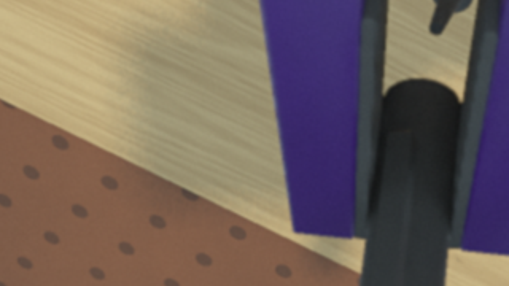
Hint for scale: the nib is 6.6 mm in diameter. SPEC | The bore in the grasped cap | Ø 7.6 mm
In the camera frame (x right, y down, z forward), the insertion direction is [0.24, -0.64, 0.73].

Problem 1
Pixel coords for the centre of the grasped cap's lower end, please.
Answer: [422, 100]

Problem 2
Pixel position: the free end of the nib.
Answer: [435, 29]

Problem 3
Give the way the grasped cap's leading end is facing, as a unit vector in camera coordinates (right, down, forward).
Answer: [0.09, -0.86, 0.51]

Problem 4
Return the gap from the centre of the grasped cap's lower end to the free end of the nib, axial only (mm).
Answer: 10.7 mm

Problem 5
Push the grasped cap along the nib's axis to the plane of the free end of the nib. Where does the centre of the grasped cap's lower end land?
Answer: [441, 55]

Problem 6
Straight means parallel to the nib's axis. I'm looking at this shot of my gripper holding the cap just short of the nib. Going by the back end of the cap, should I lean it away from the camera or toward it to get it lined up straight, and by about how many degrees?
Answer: Toward the camera, 14°

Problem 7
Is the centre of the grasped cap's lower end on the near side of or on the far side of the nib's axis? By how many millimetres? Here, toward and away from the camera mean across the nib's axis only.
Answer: Far side, 3.4 mm
